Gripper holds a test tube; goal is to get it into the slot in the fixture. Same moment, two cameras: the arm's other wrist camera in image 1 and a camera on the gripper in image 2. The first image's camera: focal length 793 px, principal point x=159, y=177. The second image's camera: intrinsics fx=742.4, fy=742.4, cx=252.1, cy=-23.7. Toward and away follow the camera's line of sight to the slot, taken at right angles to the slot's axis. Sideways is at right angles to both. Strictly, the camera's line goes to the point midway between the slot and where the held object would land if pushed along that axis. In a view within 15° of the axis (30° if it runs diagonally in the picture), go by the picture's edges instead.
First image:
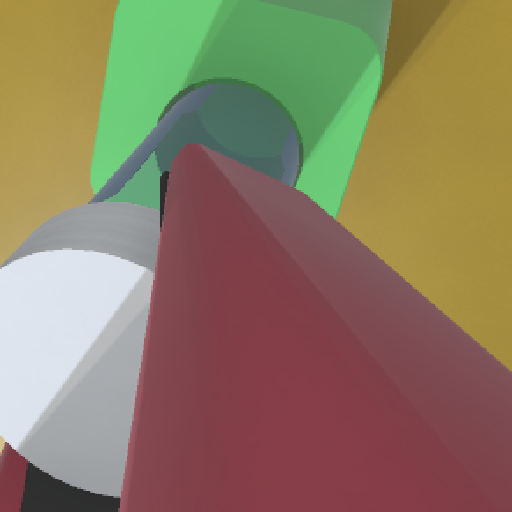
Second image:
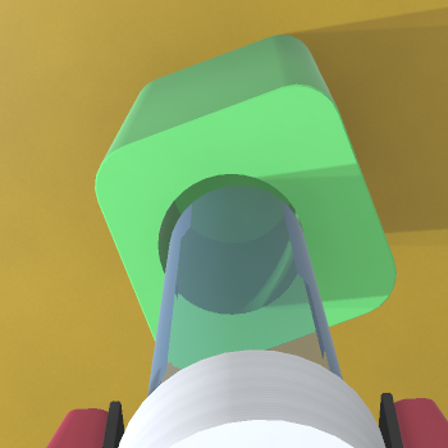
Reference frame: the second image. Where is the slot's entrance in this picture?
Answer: x=231, y=244
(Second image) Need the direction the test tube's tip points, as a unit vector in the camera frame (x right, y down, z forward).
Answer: [-0.05, -0.08, 1.00]
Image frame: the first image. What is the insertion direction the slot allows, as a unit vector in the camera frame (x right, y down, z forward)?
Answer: [0.29, -0.41, 0.87]
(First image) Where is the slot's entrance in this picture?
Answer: x=226, y=151
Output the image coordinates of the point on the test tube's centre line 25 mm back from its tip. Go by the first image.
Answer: x=198, y=203
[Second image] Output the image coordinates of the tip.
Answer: x=237, y=249
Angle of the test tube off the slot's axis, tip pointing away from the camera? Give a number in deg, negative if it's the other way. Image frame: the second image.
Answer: 0.6
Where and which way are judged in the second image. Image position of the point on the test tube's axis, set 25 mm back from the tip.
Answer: x=241, y=317
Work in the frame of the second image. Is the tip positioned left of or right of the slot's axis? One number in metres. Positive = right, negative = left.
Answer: 0.001
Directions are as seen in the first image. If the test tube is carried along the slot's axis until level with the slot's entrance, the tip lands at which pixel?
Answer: x=230, y=147
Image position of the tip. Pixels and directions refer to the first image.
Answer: x=228, y=150
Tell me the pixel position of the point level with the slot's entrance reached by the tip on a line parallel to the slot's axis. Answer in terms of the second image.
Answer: x=237, y=245
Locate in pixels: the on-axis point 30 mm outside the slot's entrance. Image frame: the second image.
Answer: x=229, y=328
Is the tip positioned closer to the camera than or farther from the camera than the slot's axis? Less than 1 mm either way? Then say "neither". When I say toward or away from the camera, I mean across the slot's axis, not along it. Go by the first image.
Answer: closer
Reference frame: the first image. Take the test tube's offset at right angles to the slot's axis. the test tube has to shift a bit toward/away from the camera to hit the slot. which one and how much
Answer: away, 1 mm
